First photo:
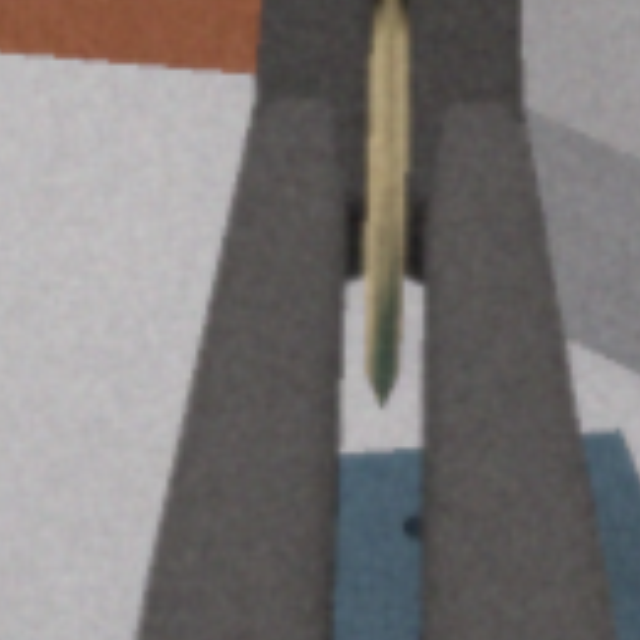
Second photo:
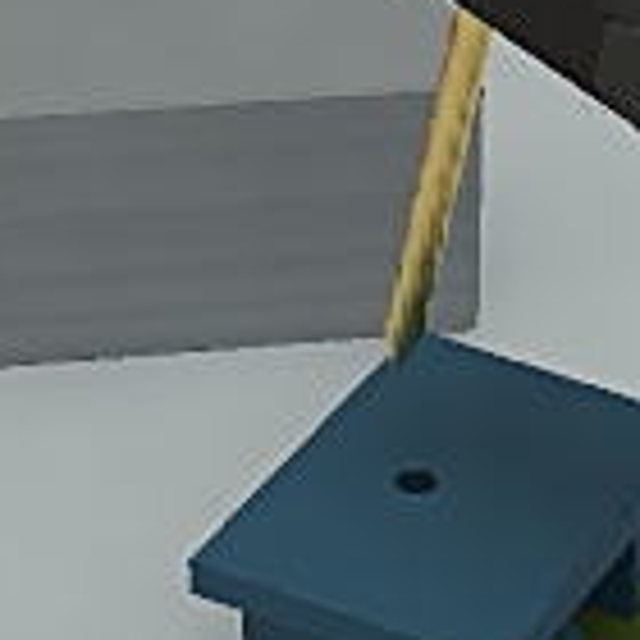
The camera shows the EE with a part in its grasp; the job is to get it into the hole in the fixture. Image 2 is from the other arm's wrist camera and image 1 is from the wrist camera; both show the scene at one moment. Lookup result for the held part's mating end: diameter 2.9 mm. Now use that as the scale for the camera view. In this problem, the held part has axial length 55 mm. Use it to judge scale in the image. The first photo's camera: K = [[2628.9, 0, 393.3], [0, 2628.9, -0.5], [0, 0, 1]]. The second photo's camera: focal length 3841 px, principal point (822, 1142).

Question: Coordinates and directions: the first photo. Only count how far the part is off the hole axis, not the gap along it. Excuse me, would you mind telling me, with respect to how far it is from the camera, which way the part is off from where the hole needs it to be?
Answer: Too near the camera

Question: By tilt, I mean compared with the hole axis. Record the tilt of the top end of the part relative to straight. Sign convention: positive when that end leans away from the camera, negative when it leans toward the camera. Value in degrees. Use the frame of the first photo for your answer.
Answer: -12°

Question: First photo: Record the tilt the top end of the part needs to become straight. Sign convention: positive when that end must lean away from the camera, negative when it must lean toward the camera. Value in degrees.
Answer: 12°

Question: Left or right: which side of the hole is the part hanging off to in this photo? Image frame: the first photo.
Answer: left
